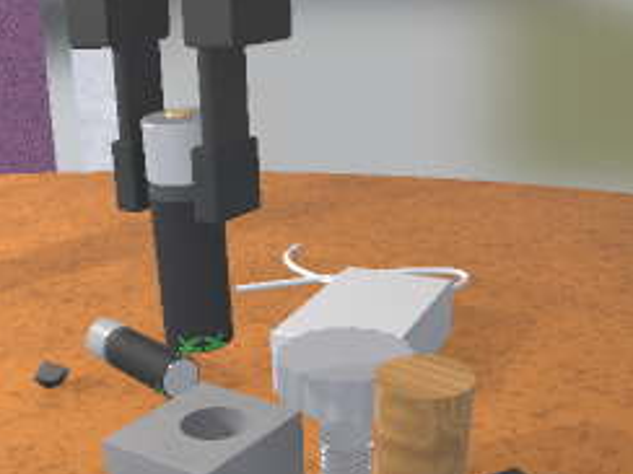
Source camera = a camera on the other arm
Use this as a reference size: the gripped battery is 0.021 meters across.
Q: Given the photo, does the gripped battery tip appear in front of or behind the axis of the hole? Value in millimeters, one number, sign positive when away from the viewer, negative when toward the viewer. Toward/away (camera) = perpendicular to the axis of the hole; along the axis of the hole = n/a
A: 3.6
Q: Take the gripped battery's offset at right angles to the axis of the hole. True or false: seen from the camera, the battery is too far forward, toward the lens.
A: False
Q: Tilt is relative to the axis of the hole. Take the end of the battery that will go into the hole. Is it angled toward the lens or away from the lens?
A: Away from the lens
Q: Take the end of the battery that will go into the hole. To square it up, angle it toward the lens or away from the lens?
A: Toward the lens
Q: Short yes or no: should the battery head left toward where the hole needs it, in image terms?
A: No
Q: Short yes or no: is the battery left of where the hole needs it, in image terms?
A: Yes
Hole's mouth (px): (214, 423)
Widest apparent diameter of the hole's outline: 71 px
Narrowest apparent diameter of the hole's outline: 33 px
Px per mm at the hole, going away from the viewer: 1.5
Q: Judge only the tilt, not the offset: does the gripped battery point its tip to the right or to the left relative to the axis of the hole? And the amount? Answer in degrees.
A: 1° right
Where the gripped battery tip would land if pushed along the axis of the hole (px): (206, 418)
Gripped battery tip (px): (199, 338)
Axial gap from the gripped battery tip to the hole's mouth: 27.9 mm
